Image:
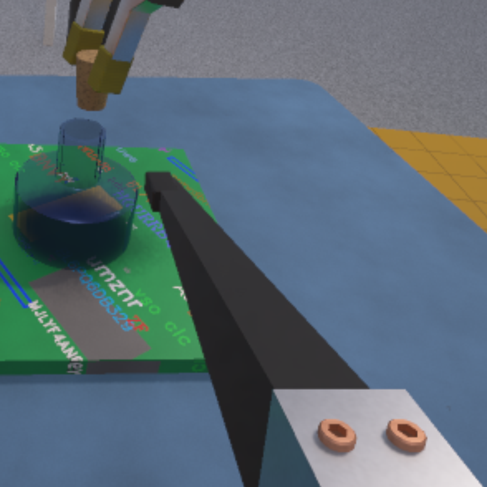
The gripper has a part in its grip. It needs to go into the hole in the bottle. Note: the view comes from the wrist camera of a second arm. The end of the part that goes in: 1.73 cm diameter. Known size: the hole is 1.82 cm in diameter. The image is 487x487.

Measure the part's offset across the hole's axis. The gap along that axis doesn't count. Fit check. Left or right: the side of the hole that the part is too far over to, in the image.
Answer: Right

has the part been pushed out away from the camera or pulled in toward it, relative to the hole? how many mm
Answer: pushed out away from the camera, 17.3 mm
